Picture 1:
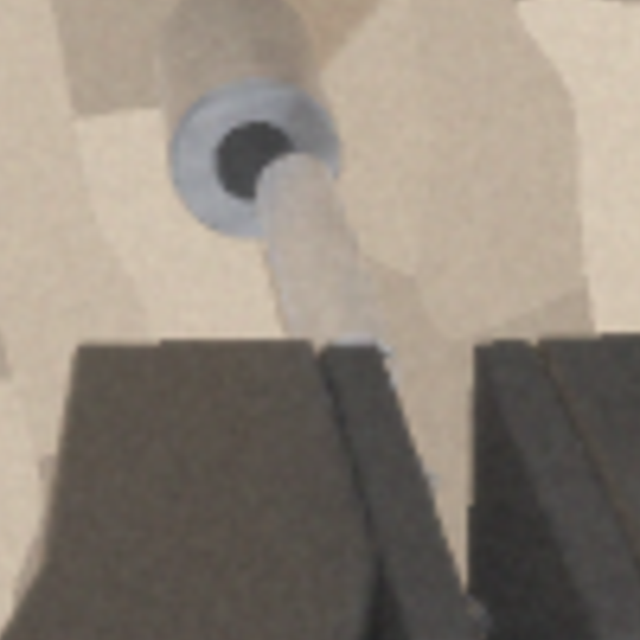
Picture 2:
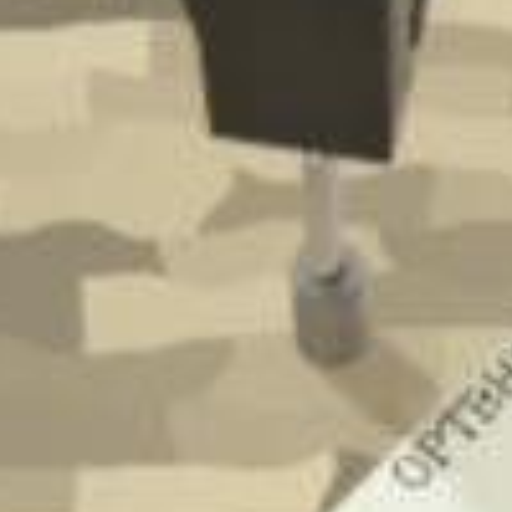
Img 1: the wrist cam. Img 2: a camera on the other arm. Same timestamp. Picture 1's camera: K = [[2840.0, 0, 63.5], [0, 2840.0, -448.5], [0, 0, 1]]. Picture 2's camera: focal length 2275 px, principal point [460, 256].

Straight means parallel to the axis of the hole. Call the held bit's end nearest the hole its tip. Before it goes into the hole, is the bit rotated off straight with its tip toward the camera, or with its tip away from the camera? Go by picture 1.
It's rotated with its tip away from the camera.
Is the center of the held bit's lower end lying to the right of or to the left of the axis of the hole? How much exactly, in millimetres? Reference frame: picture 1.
2 mm right
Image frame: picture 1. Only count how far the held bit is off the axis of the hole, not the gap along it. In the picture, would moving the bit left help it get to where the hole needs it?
Yes
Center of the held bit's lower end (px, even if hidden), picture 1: [295, 190]
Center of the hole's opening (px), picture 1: [256, 162]
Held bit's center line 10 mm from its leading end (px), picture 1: [318, 264]
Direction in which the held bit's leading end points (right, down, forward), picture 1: [-0.04, -0.16, 0.99]
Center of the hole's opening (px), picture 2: [327, 268]
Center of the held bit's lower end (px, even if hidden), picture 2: [322, 264]
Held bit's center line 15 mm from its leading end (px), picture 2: [321, 193]
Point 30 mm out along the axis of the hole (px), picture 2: [318, 116]
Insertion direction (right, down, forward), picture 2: [-0.01, 0.59, 0.81]
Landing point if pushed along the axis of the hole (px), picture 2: [323, 280]
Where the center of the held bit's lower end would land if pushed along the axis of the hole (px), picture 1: [289, 165]
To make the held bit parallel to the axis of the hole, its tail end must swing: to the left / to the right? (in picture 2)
Left
